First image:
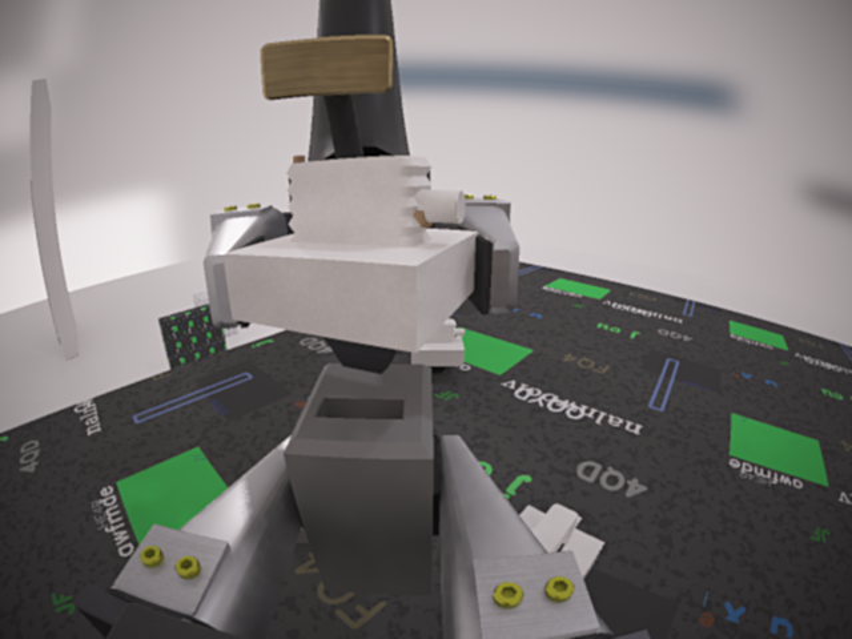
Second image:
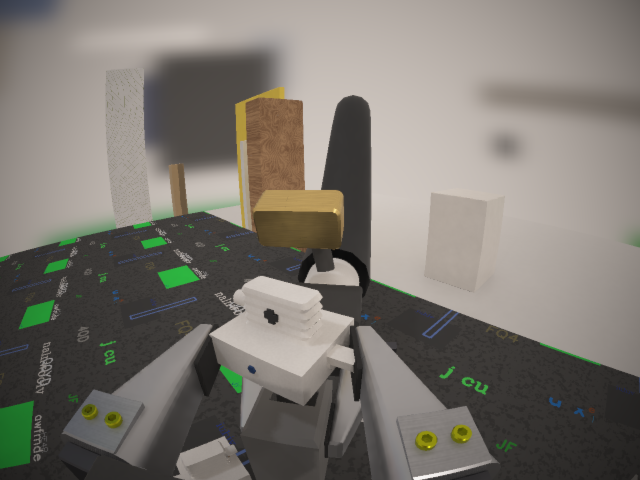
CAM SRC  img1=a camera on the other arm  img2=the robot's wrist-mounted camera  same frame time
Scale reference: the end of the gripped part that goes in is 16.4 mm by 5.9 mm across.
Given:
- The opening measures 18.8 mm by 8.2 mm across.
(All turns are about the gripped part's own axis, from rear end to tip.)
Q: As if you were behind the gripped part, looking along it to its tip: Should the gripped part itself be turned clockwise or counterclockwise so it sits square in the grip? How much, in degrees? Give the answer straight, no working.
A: Counterclockwise, 30°

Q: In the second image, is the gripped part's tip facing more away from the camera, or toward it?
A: Away

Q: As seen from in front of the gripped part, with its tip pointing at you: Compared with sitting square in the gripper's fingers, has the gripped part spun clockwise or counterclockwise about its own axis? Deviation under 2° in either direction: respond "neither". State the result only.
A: Counterclockwise

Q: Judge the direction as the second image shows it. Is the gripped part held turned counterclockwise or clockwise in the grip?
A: Clockwise
